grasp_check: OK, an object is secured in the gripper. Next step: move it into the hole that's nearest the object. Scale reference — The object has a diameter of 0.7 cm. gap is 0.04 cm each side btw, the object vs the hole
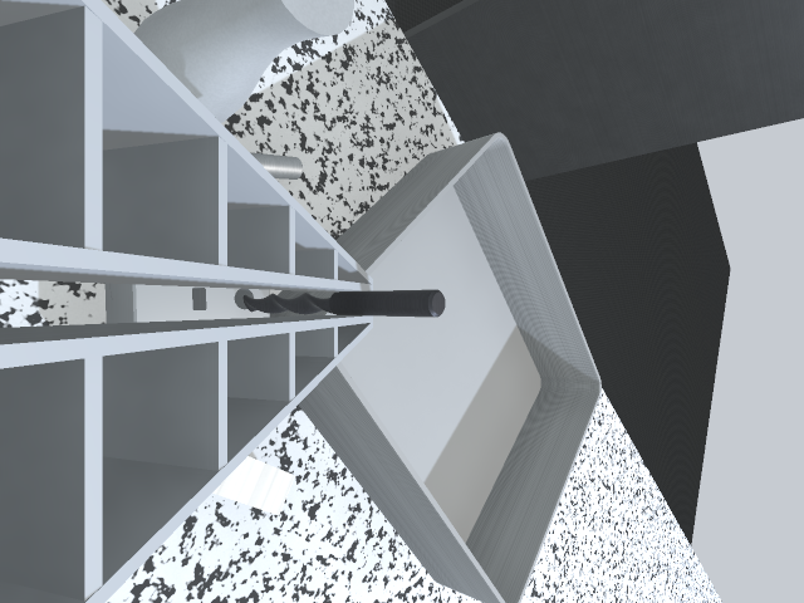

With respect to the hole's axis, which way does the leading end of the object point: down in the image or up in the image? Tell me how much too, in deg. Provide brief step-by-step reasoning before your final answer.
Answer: Leading end at (248, 303)
50 mm back along its center line: (345, 303)
If it were straight, that would be at (340, 296)
The difference has a component of 7.3 px down in the image
At about 3.44 px/mm, that's 7.3 / 3.44 = 2.1 mm
Its rear end leans asin(2.1 / 50) = 2° that way, so its leading end points up in the image
Answer: up, 2 deg
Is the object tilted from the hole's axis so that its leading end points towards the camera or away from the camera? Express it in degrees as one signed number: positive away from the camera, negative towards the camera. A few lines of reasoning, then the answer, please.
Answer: Leading end at (248, 303)
50 mm back along its center line: (345, 303)
If it were straight, that would be at (340, 296)
The difference has a component of 4.5 px away from the camera
At about 2.63 px/mm, that's 4.5 / 2.63 = 1.7 mm
Its rear end leans asin(1.7 / 50) = 2° that way, so its leading end points towards the camera
Answer: -2
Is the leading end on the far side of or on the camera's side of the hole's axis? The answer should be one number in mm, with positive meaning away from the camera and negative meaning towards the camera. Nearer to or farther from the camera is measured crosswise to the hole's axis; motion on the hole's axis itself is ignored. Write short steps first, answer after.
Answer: Leading end at (248, 303), hole at (244, 298)
Gap along the axis ≈ 1.7 mm
Pushed straight in, it lands at (246, 303)
Its miss has a component of 1.6 px away from the camera
Scale that way ≈ 2.53 px/mm
Offset = 1.6 / 2.53 = 0.6 mm
Answer: 0.6
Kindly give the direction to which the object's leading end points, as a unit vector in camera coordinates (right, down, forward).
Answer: [-0.76, 0.00, 0.65]
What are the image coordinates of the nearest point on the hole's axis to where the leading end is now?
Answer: (246, 298)
